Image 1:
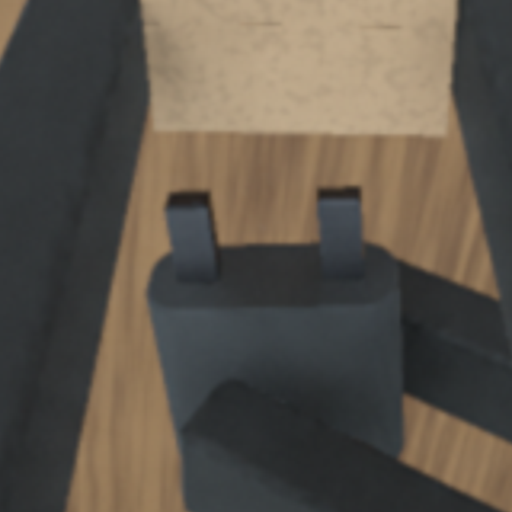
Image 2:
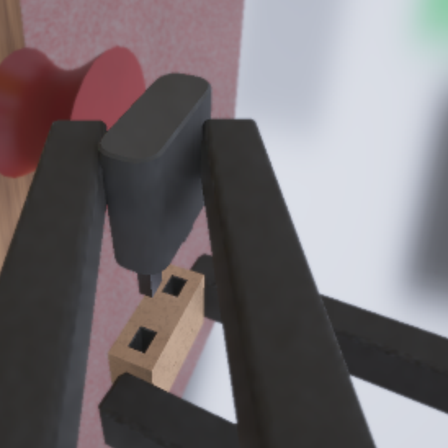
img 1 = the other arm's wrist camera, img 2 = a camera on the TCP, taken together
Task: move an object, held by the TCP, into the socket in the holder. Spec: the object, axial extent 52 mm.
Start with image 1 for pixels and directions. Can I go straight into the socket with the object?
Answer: No. Tilt the object's rear end 4° left, pivoting on its tip. Move the object 5.9 mm right. Then push it straight in.
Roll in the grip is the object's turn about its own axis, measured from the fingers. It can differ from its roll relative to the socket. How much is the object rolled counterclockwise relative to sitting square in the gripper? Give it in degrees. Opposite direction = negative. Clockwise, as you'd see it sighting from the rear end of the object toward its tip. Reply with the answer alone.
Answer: -26
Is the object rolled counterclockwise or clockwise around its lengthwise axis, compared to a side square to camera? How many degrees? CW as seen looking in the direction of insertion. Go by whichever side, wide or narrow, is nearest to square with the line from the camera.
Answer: Counterclockwise, 9°
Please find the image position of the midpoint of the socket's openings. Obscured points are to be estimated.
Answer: (301, 102)
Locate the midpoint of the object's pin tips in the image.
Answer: (262, 195)
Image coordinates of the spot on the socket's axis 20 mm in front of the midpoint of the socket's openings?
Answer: (303, 215)
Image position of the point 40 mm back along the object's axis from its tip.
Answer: (285, 387)
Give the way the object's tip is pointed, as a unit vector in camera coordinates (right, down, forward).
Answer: [-0.07, -0.86, -0.50]
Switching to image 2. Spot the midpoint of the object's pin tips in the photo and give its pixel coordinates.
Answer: (167, 260)
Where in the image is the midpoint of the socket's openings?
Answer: (159, 311)
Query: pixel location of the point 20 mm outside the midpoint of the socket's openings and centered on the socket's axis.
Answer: (157, 263)
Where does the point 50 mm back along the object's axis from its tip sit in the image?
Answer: (159, 116)
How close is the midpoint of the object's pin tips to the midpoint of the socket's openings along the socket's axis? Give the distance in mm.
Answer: 16.0 mm
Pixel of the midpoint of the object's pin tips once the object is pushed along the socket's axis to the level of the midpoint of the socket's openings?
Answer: (168, 297)
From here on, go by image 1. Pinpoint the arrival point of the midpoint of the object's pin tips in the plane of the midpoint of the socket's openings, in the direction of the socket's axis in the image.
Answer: (258, 103)
